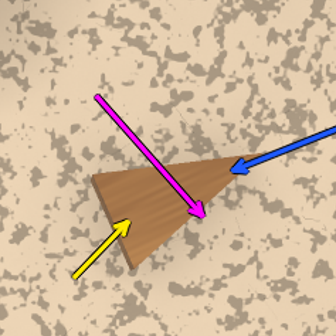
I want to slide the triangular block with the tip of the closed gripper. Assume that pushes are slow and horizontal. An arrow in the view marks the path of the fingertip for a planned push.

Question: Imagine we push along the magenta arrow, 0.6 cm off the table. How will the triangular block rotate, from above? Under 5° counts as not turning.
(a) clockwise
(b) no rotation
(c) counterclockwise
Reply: a
